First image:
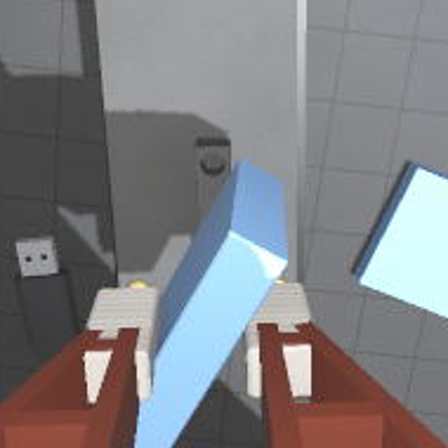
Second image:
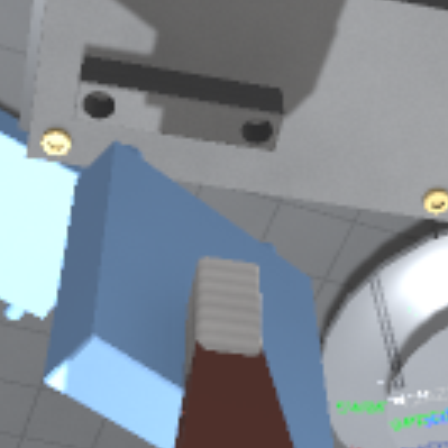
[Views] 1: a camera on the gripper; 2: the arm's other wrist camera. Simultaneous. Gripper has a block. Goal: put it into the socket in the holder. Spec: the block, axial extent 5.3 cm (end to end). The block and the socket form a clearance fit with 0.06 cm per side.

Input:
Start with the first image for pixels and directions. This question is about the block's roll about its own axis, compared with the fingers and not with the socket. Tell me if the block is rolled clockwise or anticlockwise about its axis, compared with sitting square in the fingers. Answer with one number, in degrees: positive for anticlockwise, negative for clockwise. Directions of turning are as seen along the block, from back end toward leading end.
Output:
-31

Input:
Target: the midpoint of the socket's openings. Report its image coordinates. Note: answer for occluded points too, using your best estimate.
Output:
(214, 222)

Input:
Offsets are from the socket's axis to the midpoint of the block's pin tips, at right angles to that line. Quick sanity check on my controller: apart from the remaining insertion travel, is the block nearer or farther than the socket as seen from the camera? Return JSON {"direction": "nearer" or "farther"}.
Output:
{"direction": "nearer"}

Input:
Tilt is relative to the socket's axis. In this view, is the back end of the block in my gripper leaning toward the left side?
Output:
Yes

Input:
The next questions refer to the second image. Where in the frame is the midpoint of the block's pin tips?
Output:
(198, 205)

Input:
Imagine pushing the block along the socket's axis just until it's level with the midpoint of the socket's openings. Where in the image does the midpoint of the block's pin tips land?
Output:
(199, 123)

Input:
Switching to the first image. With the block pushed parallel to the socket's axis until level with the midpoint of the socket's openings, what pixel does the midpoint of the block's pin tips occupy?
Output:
(216, 207)

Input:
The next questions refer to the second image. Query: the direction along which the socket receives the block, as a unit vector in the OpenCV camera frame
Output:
[-0.08, -0.56, 0.83]

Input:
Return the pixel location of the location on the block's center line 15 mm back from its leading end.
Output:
(198, 258)

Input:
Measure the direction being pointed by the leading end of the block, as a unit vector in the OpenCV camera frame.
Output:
[-0.09, -0.53, 0.84]

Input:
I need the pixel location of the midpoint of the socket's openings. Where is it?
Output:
(179, 118)

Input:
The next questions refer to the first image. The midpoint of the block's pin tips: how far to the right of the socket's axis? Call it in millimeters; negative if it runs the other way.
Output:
0.1

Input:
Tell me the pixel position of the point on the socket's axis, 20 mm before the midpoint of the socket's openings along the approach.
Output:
(212, 250)

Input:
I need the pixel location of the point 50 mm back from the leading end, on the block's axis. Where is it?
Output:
(193, 347)

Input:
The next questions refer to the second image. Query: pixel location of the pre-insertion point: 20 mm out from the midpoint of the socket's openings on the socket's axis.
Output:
(176, 179)

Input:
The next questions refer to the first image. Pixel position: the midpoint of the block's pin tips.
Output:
(213, 242)

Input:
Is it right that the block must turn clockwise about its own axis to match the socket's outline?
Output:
no

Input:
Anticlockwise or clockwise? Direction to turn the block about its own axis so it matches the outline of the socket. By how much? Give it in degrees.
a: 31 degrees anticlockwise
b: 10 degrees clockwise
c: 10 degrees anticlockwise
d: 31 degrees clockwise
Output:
a

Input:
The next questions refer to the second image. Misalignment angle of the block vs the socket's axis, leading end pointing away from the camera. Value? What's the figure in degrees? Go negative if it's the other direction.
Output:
2
